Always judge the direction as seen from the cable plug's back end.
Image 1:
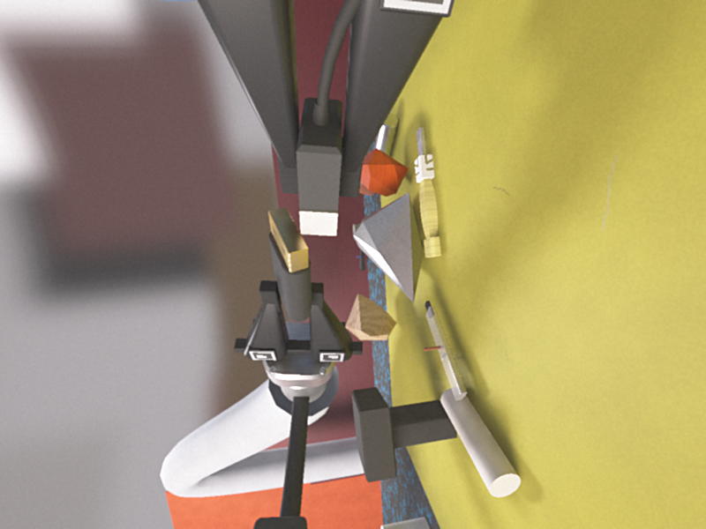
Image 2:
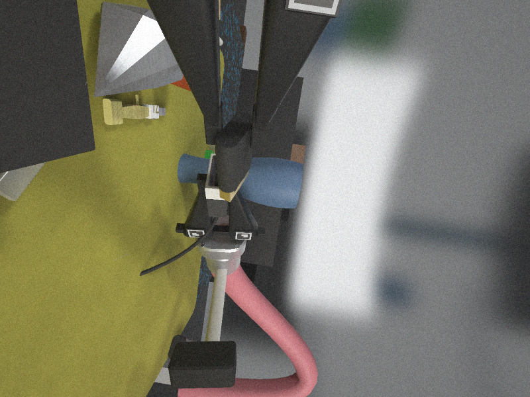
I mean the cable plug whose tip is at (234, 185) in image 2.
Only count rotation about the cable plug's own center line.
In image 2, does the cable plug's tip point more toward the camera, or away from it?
away
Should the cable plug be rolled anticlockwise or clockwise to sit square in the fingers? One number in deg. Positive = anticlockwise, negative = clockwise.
25
